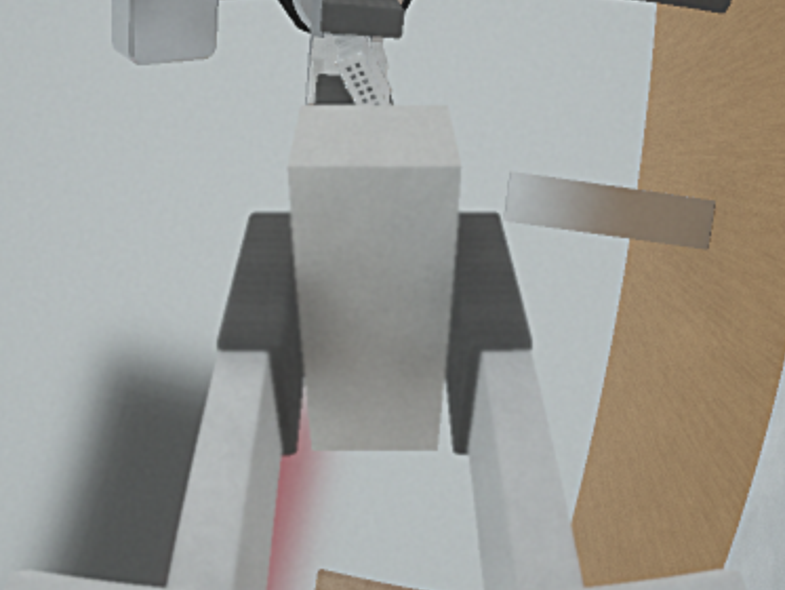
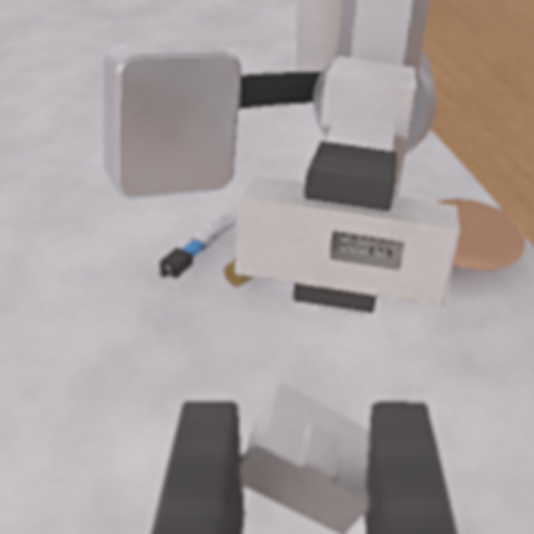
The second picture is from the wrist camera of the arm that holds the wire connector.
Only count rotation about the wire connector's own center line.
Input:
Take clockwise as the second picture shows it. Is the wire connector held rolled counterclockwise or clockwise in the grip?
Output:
Clockwise
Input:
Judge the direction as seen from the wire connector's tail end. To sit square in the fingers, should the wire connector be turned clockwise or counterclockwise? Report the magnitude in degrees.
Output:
Counterclockwise, 30°
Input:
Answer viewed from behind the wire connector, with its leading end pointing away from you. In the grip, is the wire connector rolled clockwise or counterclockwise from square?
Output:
Clockwise
